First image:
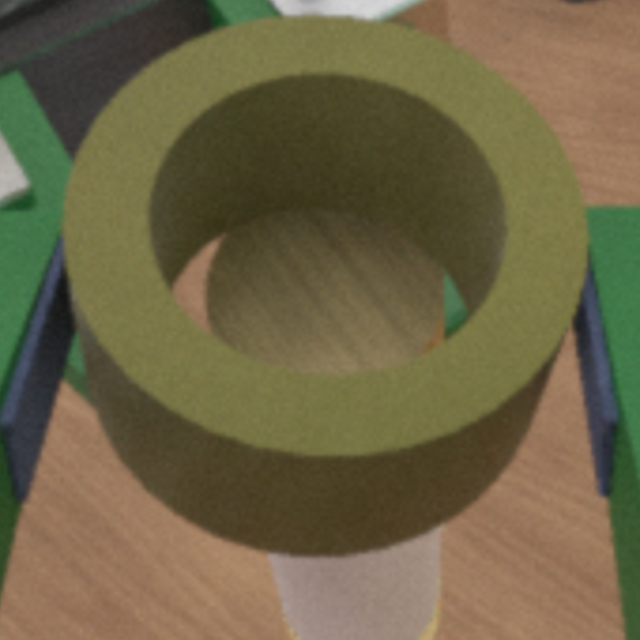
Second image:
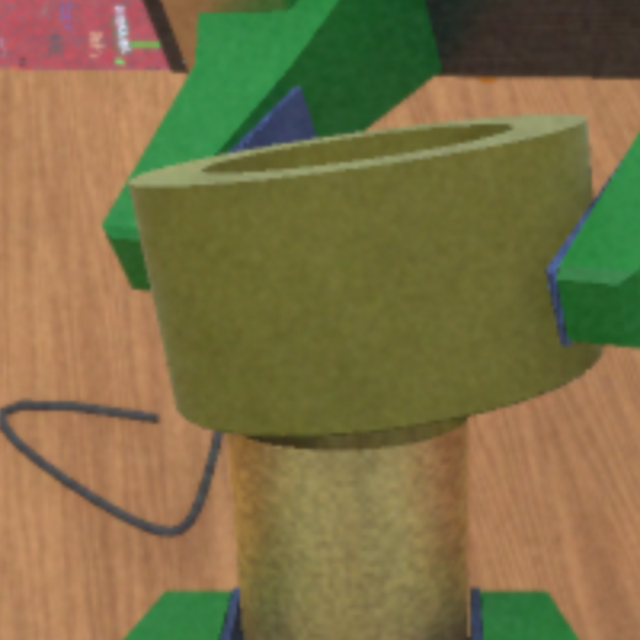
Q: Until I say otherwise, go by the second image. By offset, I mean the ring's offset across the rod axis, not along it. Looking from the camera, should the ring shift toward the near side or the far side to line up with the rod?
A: Near side
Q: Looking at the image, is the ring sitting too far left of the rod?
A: No
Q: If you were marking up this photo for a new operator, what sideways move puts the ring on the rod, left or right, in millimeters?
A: Left, 3.7 mm
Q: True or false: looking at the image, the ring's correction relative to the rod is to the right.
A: False
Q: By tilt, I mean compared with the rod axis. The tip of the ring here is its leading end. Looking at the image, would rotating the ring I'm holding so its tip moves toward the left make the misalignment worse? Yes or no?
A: No
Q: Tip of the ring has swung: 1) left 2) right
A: 2
